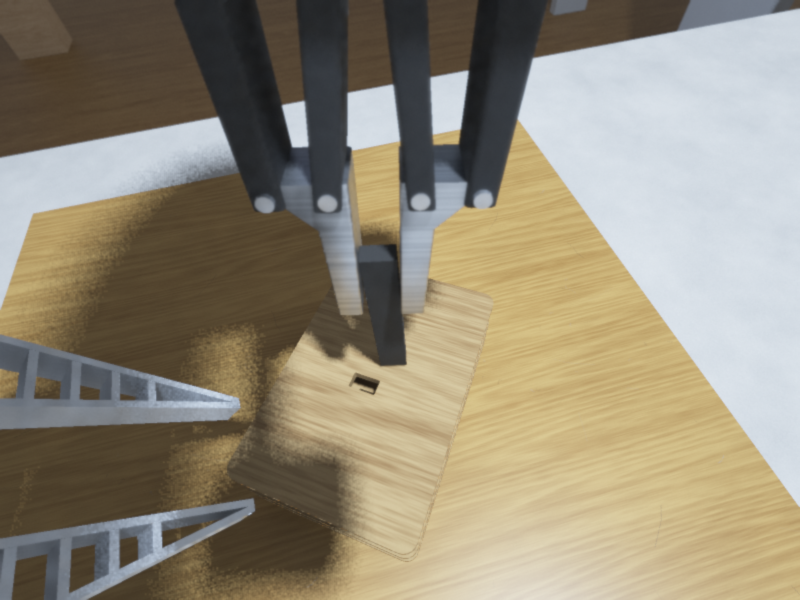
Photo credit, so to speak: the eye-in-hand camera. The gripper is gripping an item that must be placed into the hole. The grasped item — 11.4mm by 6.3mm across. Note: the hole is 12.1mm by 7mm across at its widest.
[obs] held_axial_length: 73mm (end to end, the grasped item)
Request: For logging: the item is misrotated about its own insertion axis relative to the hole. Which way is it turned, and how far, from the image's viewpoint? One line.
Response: counterclockwise 22 degrees

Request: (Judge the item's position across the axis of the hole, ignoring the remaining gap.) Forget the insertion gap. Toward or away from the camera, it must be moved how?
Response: Toward the camera

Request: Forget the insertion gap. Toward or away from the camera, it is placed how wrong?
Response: Too far away from the camera

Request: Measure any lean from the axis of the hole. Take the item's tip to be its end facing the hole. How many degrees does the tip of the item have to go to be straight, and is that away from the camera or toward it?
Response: 2°, toward the camera

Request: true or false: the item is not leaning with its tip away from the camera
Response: false

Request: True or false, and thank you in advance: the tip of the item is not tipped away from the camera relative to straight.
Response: False

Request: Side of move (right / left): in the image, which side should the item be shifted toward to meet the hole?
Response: Left

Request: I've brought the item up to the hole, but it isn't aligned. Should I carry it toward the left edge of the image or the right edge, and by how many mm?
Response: The left edge, 14.4 mm

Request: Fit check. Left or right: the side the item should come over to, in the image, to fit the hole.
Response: Left
